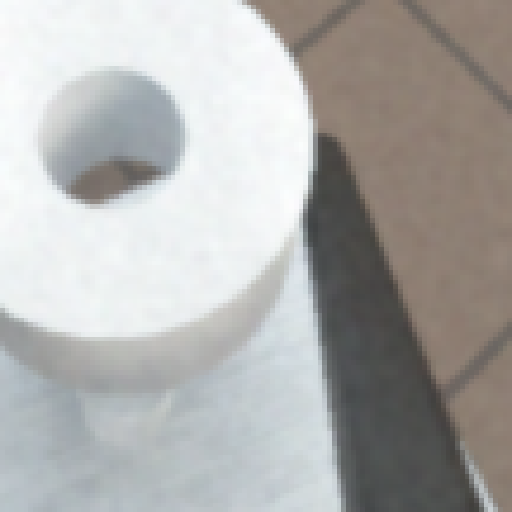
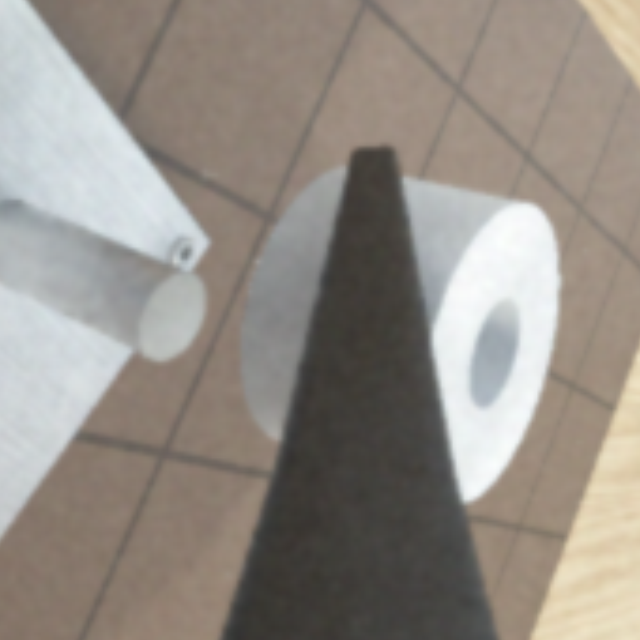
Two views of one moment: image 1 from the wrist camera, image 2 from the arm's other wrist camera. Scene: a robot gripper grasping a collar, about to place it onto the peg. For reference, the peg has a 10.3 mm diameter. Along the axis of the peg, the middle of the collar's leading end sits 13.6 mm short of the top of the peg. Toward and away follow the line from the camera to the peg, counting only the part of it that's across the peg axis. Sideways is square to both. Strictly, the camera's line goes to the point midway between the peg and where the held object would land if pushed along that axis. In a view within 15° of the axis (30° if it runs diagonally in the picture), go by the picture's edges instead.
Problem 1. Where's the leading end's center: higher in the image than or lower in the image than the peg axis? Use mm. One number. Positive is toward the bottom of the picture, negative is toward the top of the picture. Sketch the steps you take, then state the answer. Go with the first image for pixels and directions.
Leading end at [122, 220], peg at [125, 360]
Gap along the axis ≈ 13.6 mm
Pushed straight on, it lands at [122, 252]
Its miss has a component of 107.7 px toward the top of the picture
Scale that way ≈ 10.46 px/mm
Offset = 107.7 / 10.46 = 10.3 mm
So: -10.3

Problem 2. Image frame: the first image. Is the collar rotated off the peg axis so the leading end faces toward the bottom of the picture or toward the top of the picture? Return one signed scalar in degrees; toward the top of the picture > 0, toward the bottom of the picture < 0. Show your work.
Leading end at [122, 220]
20 mm back along its center line: [111, 141]
If it were straight, that would be at [123, 160]
The difference has a component of 19.7 px toward the top of the picture
At about 12.44 px/mm, that's 19.7 / 12.44 = 1.6 mm
Its tail end leans asin(1.6 / 20) = 5° that way, so its leading end points toward the bottom of the picture
So: -5

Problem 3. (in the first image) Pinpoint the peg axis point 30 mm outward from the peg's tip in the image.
[126, 303]

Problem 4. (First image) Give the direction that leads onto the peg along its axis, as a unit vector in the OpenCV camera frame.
[0.00, 0.41, 0.91]

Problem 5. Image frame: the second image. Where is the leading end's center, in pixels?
[326, 302]

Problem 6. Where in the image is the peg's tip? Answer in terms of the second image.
[173, 316]

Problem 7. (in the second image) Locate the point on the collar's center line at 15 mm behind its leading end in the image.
[444, 337]

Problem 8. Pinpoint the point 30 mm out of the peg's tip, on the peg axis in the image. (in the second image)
[392, 417]

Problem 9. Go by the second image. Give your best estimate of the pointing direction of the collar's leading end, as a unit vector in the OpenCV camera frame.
[-0.85, -0.16, 0.50]

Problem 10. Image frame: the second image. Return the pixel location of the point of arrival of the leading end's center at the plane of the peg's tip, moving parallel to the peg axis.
[235, 265]

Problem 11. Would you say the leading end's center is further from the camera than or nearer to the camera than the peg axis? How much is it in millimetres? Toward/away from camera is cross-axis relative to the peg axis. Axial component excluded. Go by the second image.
6.5 mm further

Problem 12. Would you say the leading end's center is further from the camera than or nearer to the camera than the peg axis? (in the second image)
Further
